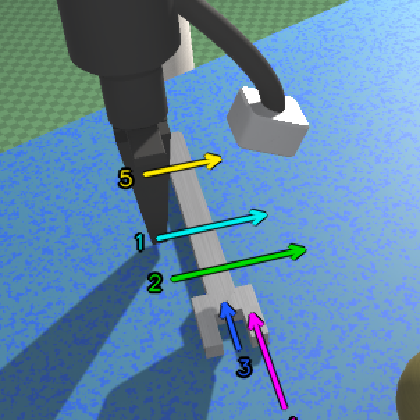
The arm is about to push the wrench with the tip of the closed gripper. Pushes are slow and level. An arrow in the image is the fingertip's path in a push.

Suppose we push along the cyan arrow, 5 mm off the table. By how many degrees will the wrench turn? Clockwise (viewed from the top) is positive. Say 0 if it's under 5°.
22
